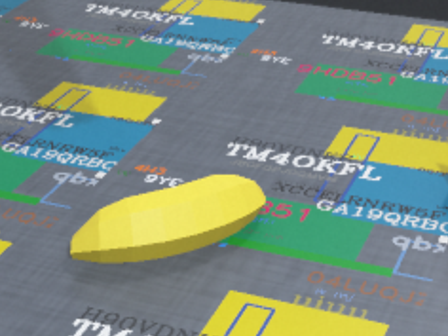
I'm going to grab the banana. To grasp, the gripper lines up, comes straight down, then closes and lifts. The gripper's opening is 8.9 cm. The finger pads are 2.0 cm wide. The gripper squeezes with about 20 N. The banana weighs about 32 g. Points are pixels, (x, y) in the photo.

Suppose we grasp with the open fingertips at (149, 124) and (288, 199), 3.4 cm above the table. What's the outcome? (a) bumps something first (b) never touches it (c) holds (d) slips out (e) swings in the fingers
b
